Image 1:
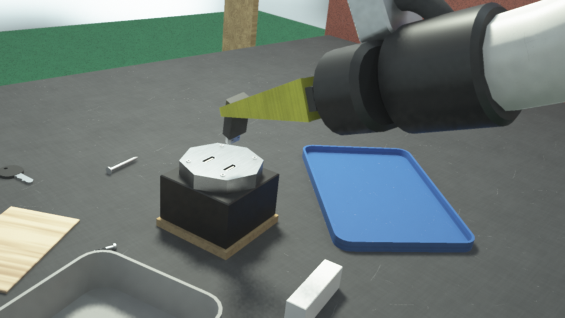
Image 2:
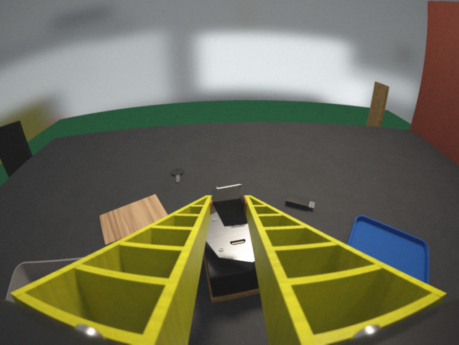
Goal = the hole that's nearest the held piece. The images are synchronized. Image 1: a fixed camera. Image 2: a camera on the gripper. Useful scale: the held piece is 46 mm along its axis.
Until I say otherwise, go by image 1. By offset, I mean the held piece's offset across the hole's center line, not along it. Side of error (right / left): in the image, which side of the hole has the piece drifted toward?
Right
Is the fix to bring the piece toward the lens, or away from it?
Away from the lens, 3.0 mm.
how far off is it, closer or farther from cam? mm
closer, 3.0 mm
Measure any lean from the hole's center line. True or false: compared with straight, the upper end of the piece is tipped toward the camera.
True
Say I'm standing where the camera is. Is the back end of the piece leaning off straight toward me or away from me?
Toward
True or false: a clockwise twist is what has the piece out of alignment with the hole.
True
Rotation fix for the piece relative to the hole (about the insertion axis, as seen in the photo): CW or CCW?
CCW
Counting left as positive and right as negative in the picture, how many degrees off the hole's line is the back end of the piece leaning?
-3°
